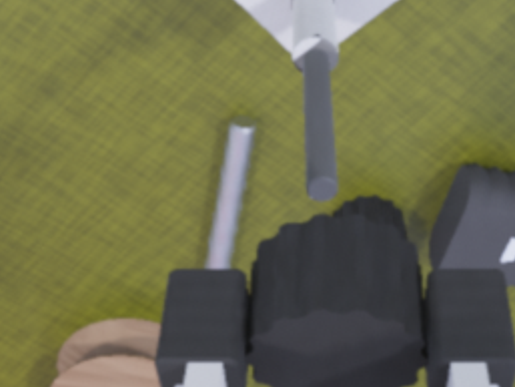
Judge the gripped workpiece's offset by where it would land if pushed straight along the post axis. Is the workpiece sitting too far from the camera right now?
No

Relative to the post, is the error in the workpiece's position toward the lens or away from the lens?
Toward the lens

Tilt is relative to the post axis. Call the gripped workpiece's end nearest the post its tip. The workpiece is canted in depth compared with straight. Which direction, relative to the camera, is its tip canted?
Toward the camera

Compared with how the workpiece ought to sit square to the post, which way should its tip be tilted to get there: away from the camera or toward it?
Away from the camera

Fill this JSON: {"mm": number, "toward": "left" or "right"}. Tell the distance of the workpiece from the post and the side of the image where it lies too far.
{"mm": 1.6, "toward": "right"}

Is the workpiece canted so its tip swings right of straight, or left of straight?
Right

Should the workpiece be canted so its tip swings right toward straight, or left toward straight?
Left
